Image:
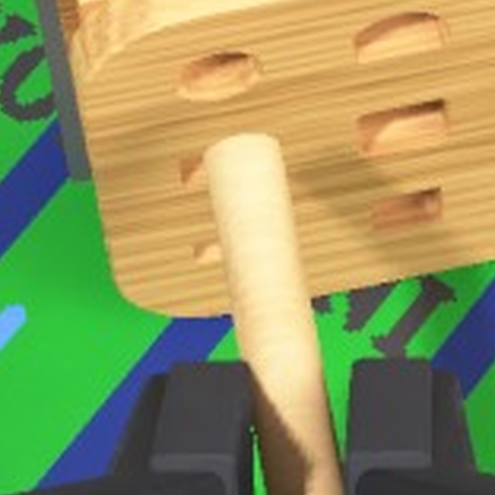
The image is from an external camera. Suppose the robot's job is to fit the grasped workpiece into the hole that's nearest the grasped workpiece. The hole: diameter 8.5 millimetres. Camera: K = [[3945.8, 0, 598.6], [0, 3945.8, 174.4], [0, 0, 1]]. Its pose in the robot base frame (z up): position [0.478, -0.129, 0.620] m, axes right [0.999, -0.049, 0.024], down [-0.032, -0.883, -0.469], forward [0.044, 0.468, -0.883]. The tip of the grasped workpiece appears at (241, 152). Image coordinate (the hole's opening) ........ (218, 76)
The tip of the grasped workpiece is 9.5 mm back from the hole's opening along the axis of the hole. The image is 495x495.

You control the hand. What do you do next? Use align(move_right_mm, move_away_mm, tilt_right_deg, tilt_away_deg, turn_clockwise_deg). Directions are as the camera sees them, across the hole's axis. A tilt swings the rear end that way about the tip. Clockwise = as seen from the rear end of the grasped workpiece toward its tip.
align(-0.6, -0.1, 2, -3, 0)
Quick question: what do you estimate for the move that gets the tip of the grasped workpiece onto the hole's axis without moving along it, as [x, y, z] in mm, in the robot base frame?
[-0.6, -0.1, 0.1]
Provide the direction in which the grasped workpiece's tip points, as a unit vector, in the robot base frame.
[-0.16, 0.99, 0.05]
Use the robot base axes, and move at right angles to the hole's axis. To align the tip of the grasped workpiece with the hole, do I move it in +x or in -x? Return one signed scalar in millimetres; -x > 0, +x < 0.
1
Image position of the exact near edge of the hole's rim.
(213, 57)
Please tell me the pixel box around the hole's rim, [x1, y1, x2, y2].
[178, 55, 257, 97]
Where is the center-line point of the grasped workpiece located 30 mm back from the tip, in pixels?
(291, 413)
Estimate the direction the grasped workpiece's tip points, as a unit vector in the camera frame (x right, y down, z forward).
[-0.21, -0.89, 0.41]
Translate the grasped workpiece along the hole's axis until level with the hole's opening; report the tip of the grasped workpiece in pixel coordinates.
(224, 75)
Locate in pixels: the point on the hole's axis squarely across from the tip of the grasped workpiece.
(235, 153)
